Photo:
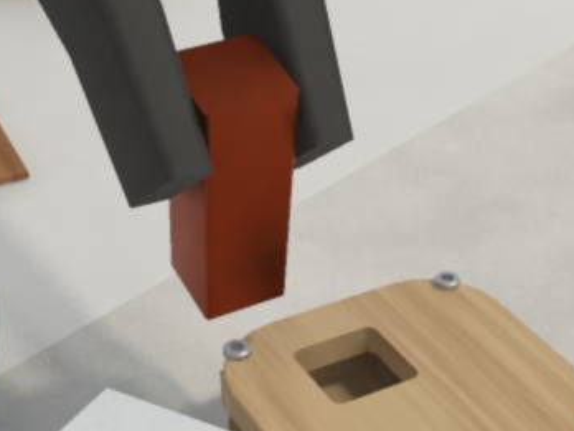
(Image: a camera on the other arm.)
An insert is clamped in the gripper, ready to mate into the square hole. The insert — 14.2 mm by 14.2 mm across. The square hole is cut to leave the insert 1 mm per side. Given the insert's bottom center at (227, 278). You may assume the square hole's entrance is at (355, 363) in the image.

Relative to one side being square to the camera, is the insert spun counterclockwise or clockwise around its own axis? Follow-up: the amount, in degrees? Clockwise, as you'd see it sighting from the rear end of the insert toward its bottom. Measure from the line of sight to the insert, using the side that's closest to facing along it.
counterclockwise, 27 degrees
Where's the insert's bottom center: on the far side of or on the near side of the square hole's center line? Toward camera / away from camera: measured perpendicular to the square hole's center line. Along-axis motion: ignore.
far side
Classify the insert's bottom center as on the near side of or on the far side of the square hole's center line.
far side
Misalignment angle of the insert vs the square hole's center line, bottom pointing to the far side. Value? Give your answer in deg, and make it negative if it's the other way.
13
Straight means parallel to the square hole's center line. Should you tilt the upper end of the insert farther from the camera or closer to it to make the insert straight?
farther
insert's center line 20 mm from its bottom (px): (229, 185)
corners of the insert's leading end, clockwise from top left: (169, 262), (247, 237), (286, 294), (206, 321)
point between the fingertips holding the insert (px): (240, 174)
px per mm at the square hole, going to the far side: 3.7
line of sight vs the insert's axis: 44 degrees
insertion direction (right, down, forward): [-0.03, 0.76, 0.65]
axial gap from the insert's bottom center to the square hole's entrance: 11.8 mm
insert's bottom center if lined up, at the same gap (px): (355, 305)
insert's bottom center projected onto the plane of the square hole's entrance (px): (232, 336)
